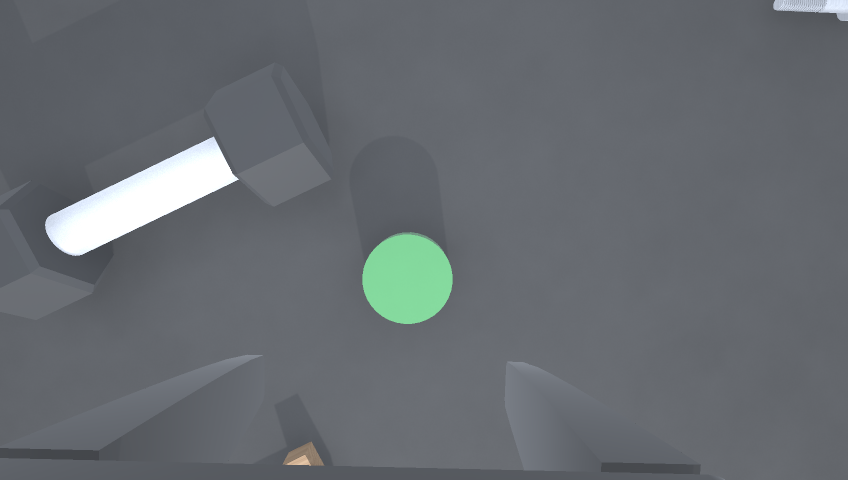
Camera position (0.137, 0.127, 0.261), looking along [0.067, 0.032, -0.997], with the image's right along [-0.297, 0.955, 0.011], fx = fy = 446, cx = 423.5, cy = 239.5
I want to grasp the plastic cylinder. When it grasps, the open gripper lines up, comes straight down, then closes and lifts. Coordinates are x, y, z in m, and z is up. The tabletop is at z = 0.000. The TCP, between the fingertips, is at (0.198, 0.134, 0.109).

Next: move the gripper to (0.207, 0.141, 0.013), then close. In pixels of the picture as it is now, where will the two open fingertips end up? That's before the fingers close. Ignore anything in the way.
(331, 330) and (479, 334)

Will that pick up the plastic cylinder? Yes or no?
No
